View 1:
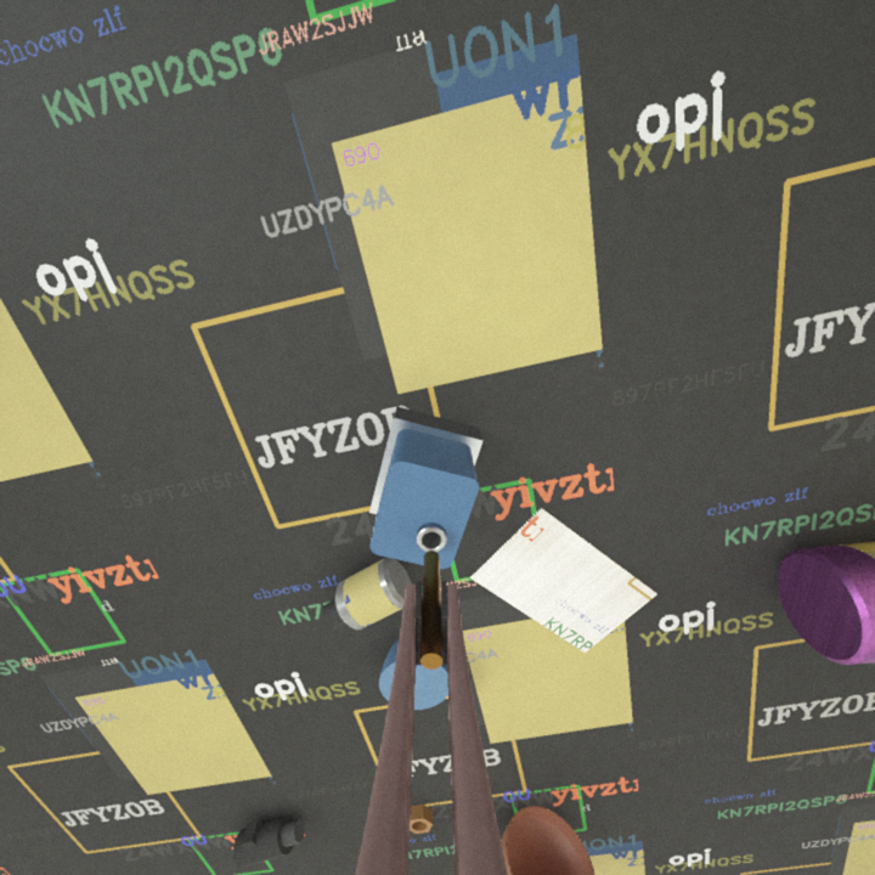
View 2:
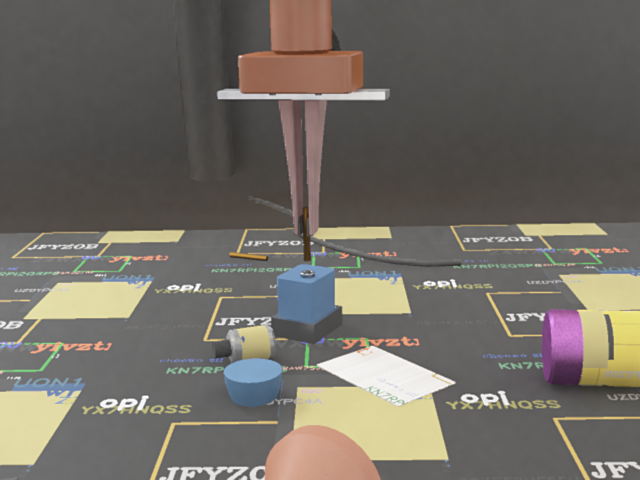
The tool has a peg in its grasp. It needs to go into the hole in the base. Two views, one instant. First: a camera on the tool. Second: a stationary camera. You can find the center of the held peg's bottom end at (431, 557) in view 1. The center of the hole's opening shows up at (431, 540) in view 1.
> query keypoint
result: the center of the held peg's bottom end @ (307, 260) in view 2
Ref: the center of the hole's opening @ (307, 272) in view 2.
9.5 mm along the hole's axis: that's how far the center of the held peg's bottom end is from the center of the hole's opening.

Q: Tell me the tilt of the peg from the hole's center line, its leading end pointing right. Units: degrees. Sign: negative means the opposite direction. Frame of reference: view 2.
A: 0
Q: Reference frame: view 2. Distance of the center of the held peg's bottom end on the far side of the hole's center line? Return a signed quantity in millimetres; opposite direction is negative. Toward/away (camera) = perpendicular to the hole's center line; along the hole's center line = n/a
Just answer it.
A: 0
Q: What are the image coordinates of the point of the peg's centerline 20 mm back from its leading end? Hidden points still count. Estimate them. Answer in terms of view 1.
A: (431, 598)
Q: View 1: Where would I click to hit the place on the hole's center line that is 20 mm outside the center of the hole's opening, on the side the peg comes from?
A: (431, 577)
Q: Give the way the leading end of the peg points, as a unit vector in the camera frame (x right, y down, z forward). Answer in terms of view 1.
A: [0.00, -0.37, 0.93]
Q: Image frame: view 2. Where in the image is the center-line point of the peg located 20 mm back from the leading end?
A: (306, 235)
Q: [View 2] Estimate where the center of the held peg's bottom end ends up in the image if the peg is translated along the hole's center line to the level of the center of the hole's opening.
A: (307, 272)
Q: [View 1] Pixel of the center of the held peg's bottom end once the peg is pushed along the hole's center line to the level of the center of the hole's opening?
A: (431, 540)
